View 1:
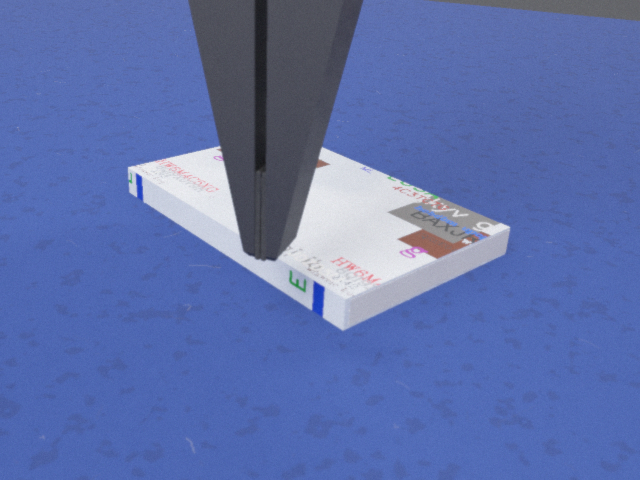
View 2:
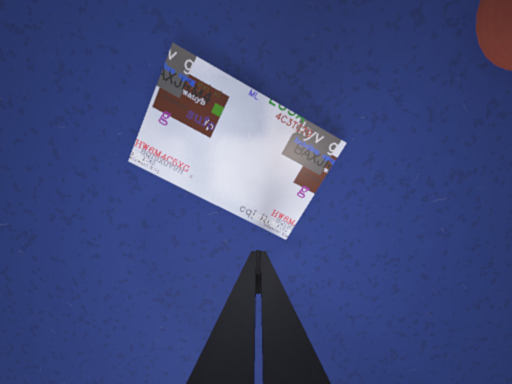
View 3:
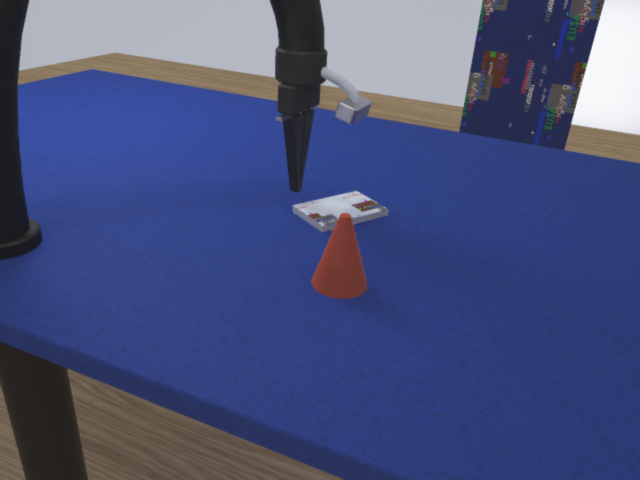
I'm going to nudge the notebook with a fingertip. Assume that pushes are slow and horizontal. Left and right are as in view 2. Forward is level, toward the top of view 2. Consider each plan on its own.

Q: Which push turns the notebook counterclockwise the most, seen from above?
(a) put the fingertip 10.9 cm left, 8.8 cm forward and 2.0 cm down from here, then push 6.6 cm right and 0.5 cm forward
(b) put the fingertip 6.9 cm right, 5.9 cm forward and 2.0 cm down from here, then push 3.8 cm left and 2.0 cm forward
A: (b)

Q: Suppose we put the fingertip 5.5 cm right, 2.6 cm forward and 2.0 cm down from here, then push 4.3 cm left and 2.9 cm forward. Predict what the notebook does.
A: It slides along with almost no turn.

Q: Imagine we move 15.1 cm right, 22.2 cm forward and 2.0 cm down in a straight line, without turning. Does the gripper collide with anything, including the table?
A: No

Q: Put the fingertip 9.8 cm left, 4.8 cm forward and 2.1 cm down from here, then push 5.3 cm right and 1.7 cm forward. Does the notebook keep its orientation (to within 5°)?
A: No.

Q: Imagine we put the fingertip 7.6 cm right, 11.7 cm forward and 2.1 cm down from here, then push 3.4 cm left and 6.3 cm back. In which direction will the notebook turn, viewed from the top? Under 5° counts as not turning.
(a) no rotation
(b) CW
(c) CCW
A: b
